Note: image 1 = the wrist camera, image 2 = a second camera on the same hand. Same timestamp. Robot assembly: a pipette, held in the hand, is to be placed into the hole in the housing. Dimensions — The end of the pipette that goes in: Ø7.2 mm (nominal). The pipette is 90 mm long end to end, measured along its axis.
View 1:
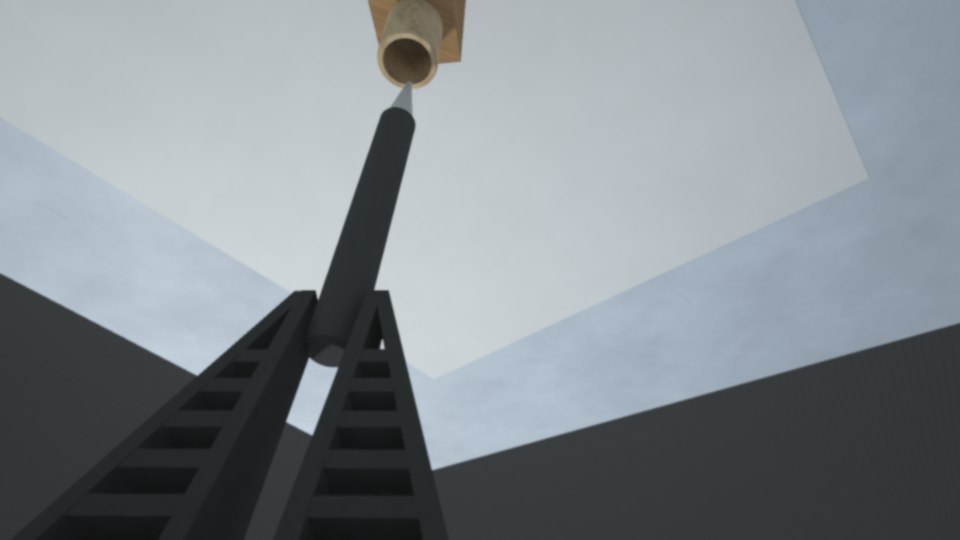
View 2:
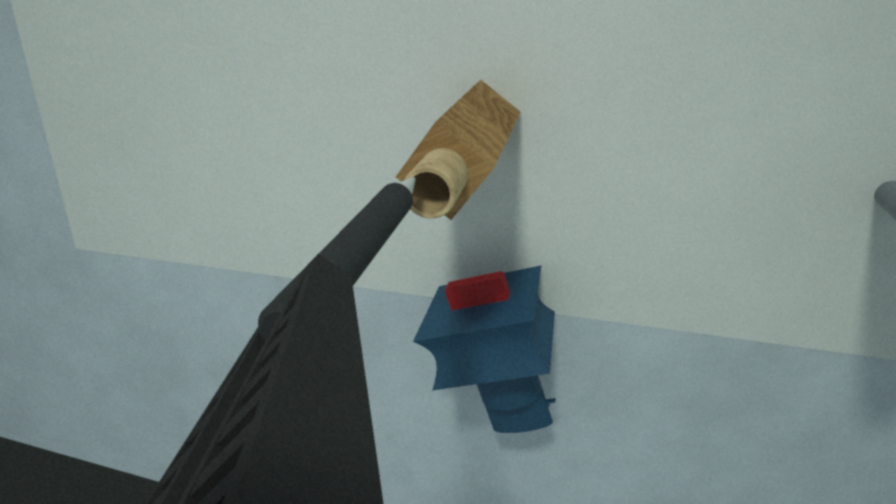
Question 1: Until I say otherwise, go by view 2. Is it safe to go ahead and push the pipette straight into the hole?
Not yet. Move the pipette 4.5 mm to the right and 4.1 mm toward the bottom of the picture. Then guide it straight in.
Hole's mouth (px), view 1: [407, 62]
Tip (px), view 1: [409, 83]
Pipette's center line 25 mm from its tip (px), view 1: [394, 134]
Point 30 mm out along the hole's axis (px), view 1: [393, 124]
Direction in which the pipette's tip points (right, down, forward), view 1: [0.06, -0.73, 0.68]
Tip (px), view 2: [413, 179]
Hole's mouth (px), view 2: [428, 193]
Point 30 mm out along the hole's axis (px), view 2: [400, 231]
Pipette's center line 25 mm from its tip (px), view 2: [391, 205]
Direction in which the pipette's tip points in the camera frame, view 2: [0.17, -0.39, 0.91]
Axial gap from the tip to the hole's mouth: 0.2 mm
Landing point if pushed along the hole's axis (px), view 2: [413, 179]
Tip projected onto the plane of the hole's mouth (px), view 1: [409, 83]
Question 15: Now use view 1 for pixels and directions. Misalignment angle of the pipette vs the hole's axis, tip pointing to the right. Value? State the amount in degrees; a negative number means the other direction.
+2.5
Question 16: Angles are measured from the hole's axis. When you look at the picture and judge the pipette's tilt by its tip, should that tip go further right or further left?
The tip should go further left.
